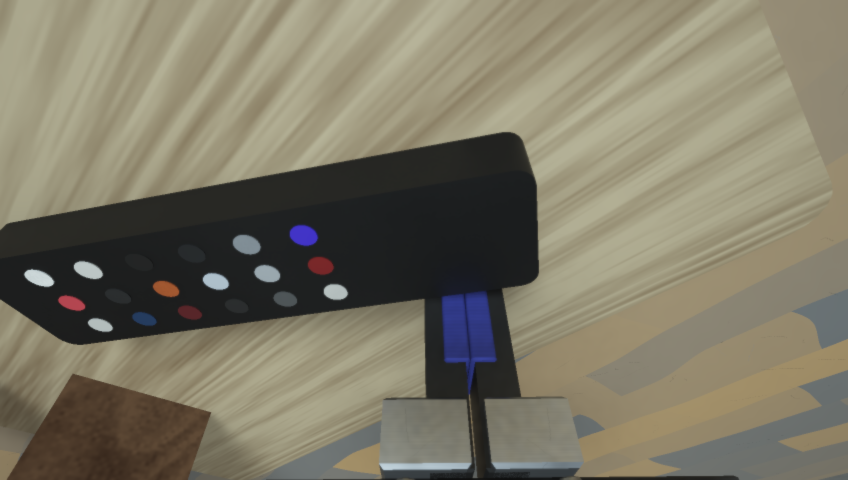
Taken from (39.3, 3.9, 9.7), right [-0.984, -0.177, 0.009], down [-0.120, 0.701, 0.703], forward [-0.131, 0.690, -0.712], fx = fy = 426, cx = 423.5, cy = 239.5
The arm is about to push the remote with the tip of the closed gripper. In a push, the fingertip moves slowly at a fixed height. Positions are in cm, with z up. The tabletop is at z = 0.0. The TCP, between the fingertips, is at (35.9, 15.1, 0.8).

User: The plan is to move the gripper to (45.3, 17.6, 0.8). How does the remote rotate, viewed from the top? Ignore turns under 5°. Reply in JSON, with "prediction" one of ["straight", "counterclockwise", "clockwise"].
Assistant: {"prediction": "straight"}

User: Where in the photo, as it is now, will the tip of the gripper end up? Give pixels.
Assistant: (183, 314)
